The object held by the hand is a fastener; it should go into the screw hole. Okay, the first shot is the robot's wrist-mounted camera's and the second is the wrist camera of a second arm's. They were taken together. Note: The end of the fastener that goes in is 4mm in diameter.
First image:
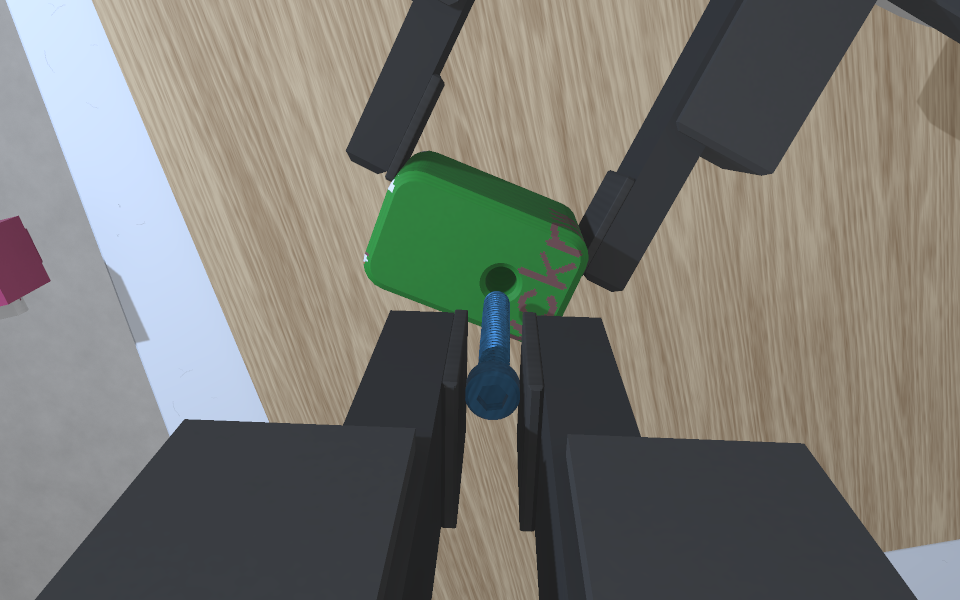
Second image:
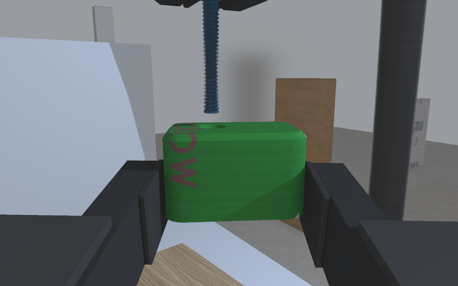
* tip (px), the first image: (496, 302)
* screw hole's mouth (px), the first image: (501, 283)
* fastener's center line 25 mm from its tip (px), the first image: (493, 379)
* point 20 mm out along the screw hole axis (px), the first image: (500, 336)
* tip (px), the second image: (211, 112)
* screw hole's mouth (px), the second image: (212, 126)
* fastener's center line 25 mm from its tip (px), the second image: (210, 5)
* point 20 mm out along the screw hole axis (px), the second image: (211, 41)
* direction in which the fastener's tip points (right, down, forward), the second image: [0.00, 0.98, 0.21]
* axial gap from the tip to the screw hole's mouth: 3.1 mm
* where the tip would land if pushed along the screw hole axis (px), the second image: (211, 125)
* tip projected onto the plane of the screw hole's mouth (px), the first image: (497, 295)

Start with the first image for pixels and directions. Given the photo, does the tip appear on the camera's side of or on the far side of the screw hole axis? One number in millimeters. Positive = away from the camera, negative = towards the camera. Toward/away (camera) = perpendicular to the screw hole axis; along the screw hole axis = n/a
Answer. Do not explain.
2.0

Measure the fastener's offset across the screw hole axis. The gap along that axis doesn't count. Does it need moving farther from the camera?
No.

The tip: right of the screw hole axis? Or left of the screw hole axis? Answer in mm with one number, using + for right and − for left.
-0.6

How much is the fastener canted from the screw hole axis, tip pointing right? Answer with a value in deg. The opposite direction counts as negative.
0

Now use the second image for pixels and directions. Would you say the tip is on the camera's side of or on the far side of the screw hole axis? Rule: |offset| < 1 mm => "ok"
far side

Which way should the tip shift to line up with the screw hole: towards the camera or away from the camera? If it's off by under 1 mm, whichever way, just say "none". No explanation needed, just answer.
towards

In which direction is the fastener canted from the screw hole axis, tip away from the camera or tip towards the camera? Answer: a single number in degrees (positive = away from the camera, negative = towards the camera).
0
